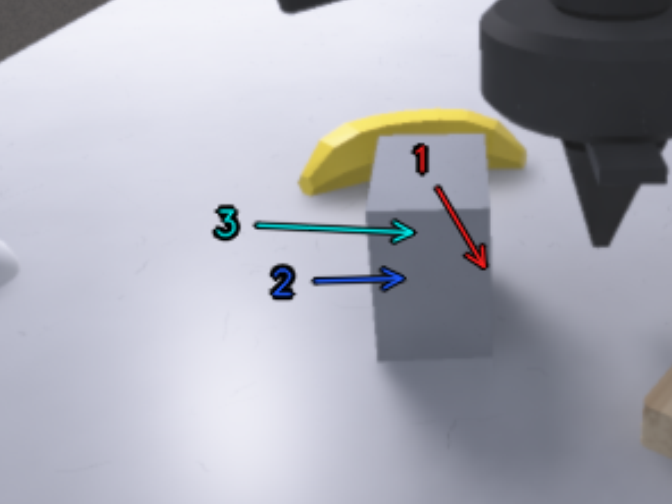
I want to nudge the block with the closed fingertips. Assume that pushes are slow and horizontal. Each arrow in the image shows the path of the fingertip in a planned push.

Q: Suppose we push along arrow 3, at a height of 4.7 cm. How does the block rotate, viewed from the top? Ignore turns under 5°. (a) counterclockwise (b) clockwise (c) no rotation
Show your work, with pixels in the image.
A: The push goes from (257, 225) to (412, 232).
In the image, it goes mostly right.
The center of mass is at (433, 242). Projected to the push's height, it's at (431, 196).
The push's line passes below the center of mass.
Pushing right, below the center of mass, turns it counterclockwise.
Answer: a
